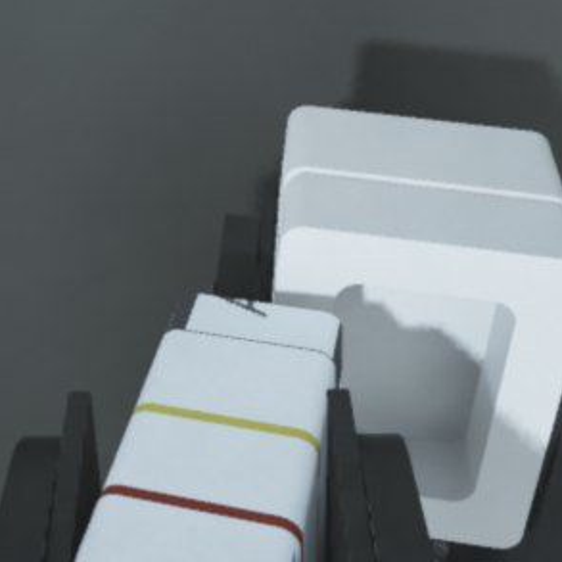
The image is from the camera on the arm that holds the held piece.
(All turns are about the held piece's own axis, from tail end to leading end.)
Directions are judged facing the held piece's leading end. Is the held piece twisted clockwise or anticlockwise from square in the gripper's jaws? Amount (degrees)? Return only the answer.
0°
